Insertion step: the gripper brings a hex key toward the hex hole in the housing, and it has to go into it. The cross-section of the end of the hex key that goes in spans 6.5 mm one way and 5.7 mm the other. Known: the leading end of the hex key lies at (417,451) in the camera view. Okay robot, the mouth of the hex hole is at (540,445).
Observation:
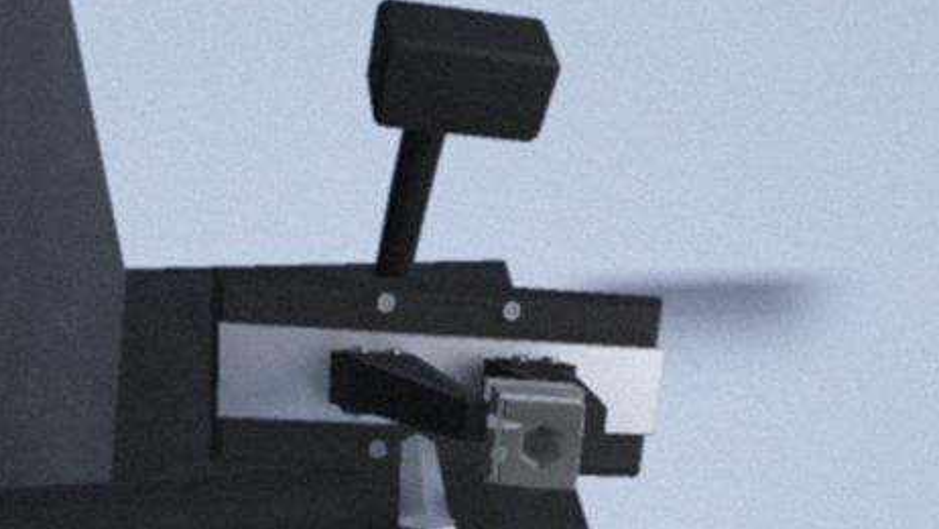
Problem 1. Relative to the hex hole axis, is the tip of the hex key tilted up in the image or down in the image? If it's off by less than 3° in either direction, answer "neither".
neither
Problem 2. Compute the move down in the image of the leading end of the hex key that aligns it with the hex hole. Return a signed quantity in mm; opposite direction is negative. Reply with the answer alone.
-1.2
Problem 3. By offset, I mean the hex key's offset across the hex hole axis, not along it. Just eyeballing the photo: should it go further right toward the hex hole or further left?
It should go further right.
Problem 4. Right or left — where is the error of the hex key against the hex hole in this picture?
Left
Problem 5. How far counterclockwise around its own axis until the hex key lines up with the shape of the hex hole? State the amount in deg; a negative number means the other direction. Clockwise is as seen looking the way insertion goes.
-2
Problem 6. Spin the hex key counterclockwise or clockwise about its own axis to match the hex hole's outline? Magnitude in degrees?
2° clockwise
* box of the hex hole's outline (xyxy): [522, 426, 559, 464]
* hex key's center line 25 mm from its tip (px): (419,480)
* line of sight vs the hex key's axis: 10°
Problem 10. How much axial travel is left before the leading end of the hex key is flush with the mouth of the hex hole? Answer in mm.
Hard to tell when looking along the axis: probably 0 to 13 mm. A side view would settle it.
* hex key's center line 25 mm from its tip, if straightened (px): (418,480)
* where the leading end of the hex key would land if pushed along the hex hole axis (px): (417,451)
